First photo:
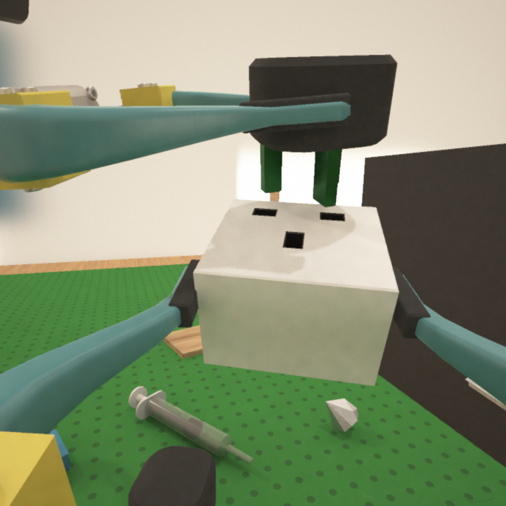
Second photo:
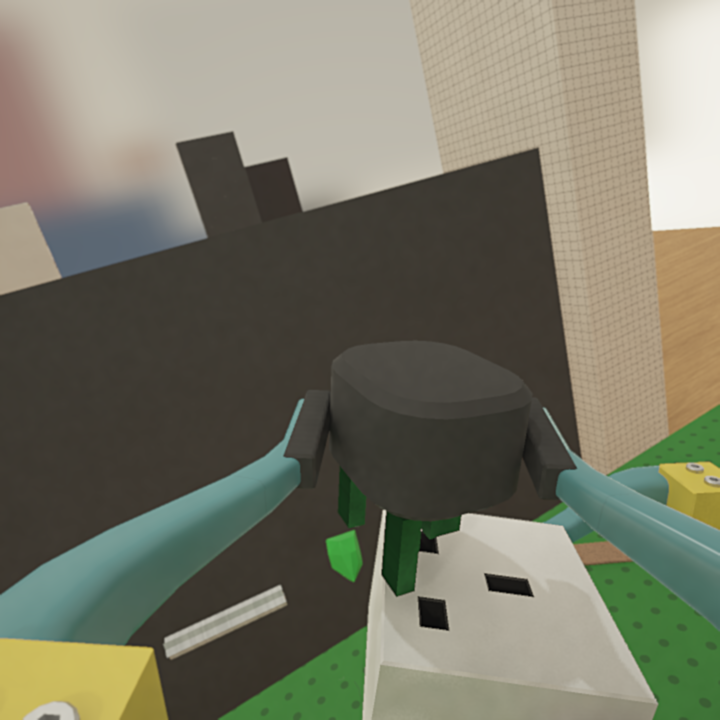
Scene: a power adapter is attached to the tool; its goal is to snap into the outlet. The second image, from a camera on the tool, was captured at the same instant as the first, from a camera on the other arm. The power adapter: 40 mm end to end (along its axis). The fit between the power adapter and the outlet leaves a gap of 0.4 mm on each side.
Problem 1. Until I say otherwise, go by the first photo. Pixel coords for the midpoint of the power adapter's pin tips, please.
[312, 195]

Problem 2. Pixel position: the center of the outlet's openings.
[295, 227]

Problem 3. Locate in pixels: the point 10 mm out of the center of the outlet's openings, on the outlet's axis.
[297, 197]

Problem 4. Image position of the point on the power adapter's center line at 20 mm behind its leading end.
[316, 132]

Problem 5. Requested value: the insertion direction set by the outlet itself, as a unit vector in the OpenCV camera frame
[0.01, 0.84, 0.54]

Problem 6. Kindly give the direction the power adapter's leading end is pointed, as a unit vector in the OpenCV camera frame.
[0.02, 0.88, 0.48]

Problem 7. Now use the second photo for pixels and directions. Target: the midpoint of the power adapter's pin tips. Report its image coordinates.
[410, 539]

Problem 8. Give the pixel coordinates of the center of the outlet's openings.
[473, 580]

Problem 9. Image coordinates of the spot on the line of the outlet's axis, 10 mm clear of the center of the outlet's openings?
[482, 540]

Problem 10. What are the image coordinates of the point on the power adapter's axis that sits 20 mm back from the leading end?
[418, 458]

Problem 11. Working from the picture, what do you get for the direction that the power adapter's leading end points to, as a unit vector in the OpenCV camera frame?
[-0.05, 0.95, 0.32]

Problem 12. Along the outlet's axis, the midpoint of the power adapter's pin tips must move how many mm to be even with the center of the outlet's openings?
4.9 mm

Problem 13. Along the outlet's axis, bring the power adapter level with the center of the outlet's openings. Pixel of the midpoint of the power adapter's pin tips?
[407, 558]

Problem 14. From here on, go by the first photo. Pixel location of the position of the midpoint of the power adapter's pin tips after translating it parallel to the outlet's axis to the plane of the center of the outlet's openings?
[311, 209]

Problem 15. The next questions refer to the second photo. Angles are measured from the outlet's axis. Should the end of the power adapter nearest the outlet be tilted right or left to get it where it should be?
left

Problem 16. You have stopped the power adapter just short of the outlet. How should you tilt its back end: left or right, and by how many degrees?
Right, 3°

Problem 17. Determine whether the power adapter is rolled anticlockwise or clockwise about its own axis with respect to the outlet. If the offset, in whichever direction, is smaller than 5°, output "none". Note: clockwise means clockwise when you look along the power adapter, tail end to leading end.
Anticlockwise

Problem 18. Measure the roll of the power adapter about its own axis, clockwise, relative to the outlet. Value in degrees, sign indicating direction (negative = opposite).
-29

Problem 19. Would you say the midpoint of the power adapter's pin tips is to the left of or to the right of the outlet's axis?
Left

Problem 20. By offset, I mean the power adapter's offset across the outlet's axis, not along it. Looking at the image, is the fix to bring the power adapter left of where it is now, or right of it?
The fix is to bring it right.

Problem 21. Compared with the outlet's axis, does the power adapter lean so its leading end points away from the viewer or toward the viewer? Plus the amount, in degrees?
Away, 2°

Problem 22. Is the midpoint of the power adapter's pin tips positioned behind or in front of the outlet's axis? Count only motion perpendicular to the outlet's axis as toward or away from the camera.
Behind

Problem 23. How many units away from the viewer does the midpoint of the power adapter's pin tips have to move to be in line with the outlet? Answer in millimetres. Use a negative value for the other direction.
-1.2
